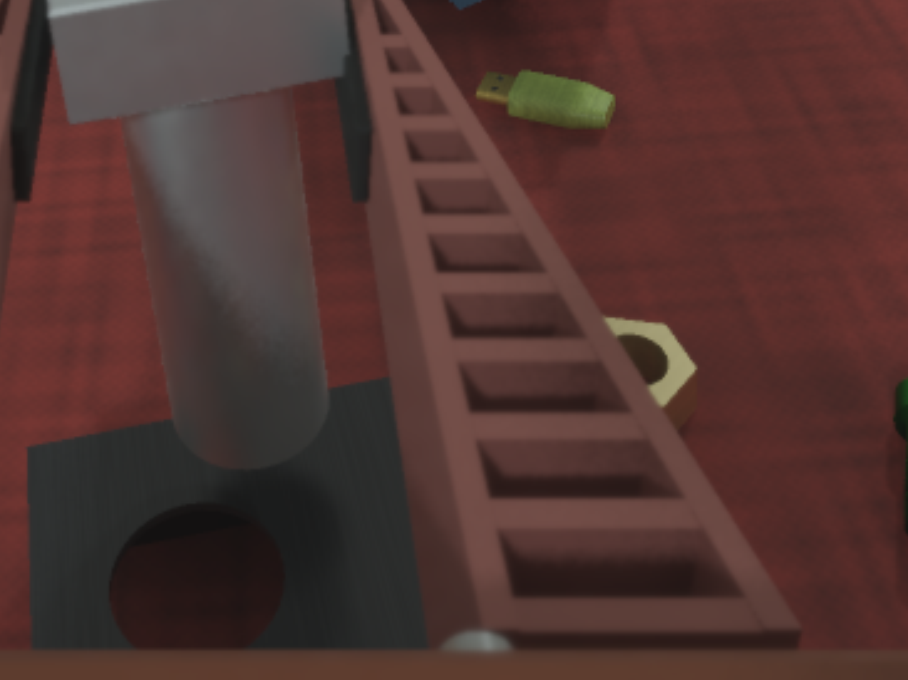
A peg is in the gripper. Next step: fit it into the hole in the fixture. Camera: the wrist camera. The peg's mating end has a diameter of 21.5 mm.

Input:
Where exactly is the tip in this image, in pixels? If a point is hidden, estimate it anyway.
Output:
[251, 413]
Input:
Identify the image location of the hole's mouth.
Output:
[196, 579]
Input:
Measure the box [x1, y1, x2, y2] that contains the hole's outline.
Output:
[109, 503, 284, 665]
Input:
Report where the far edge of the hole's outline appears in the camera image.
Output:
[186, 504]
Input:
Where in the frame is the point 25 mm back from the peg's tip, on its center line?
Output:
[230, 271]
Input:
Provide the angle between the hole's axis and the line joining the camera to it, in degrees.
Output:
38
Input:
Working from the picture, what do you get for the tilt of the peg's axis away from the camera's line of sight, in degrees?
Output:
43
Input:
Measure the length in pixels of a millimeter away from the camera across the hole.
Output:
7.0
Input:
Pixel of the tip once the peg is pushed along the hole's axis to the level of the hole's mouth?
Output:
[259, 468]
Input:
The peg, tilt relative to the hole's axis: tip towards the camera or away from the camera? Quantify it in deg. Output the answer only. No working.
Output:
0 degrees
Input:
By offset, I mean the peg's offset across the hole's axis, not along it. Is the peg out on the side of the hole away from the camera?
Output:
Yes
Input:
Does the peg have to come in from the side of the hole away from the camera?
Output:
Yes
